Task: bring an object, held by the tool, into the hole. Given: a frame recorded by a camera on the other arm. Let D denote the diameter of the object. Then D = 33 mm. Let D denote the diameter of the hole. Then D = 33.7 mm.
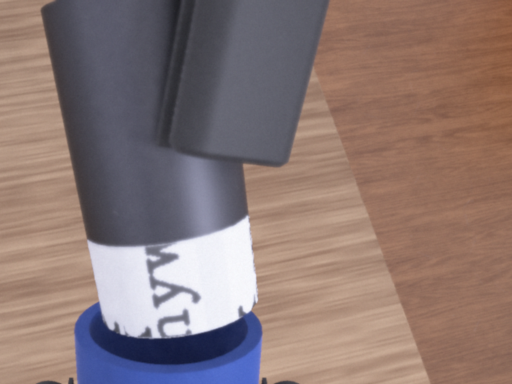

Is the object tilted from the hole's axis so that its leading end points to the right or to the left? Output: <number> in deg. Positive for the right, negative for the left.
+9
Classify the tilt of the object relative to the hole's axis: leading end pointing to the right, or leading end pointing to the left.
right
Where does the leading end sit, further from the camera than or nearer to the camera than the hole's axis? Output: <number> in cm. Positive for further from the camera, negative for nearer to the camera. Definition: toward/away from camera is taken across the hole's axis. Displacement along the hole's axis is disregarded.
+0.14
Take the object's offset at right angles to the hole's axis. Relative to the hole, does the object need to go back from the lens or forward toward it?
Forward toward the lens, 1.4 mm.
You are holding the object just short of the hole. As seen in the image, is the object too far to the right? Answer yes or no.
Yes
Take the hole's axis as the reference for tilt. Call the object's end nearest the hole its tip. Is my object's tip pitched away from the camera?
No.
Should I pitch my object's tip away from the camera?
Yes.
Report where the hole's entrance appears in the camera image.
[168, 324]
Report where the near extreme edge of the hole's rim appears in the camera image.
[167, 365]
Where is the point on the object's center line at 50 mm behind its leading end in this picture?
[141, 58]
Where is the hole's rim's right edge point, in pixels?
[247, 325]
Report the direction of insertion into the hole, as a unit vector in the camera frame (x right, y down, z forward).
[-0.01, 0.92, 0.40]
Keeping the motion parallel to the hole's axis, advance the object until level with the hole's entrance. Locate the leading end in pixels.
[179, 322]
